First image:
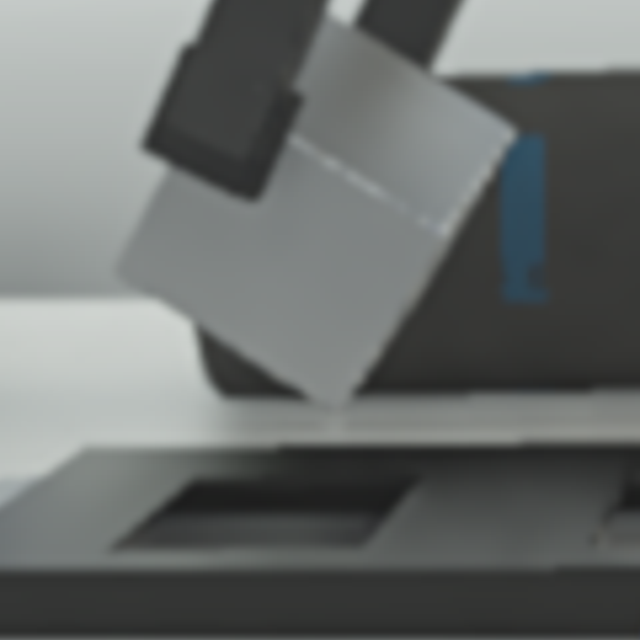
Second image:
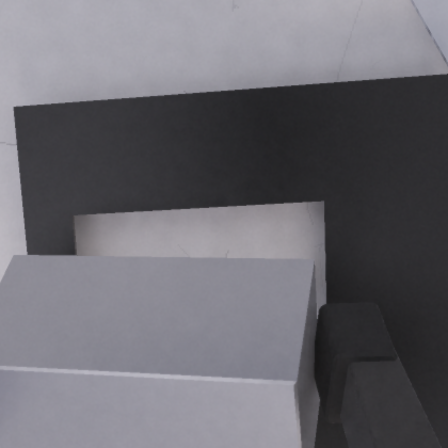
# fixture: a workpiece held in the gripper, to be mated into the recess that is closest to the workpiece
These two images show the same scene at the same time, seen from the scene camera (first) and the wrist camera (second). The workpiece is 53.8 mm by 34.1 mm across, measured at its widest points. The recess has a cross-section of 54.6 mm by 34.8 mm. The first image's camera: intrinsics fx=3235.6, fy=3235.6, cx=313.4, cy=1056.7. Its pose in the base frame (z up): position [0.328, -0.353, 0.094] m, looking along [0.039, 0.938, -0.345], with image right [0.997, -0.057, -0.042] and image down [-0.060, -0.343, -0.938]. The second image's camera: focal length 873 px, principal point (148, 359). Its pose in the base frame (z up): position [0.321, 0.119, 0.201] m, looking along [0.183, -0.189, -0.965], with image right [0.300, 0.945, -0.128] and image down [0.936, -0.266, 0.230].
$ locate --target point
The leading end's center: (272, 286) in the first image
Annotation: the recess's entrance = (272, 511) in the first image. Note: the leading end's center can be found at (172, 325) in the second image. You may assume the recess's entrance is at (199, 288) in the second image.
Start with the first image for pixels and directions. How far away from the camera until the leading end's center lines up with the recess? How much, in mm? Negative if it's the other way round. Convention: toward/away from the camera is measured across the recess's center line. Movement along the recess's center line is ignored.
3.5
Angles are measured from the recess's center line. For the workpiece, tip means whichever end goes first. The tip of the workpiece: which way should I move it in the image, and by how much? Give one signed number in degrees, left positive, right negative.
-30.3°
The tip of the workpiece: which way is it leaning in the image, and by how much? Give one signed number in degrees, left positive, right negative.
30.3°
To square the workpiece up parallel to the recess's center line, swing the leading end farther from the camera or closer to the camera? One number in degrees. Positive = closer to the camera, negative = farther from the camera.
17.3
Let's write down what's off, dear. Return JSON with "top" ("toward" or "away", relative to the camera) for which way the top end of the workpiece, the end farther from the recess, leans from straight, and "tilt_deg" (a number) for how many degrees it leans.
{"top": "toward", "tilt_deg": 17.3}
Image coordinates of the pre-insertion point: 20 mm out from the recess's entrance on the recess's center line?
(266, 366)
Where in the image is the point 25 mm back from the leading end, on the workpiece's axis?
(361, 127)
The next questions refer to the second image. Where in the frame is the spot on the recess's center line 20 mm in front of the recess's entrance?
(192, 303)
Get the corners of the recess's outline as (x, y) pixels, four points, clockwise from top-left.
(72, 215), (324, 201), (327, 361), (84, 369)
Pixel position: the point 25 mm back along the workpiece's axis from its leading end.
(142, 429)
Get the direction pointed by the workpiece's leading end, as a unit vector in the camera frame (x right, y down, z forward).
[0.22, -0.73, 0.65]
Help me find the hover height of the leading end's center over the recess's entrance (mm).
31.2 mm
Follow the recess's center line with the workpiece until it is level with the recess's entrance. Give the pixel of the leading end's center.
(186, 298)
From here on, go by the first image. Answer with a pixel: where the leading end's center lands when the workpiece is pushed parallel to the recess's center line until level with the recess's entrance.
(283, 515)
